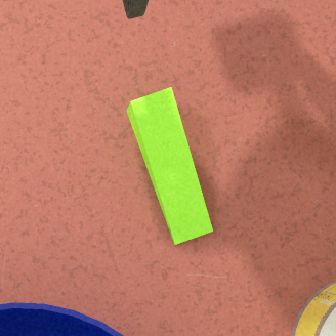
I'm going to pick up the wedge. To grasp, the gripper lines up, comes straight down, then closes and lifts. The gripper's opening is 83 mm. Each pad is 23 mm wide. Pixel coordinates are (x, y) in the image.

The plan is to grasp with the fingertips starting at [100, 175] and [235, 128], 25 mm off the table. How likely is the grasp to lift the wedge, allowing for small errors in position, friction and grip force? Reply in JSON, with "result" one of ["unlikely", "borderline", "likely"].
{"result": "unlikely"}
